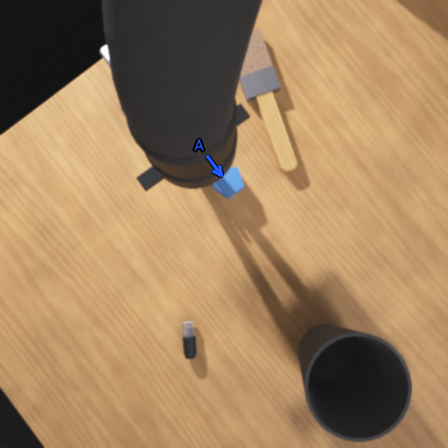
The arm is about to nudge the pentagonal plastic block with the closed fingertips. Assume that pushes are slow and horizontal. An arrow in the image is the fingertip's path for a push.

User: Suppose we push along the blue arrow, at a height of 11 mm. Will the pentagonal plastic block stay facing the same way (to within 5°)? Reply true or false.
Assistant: true
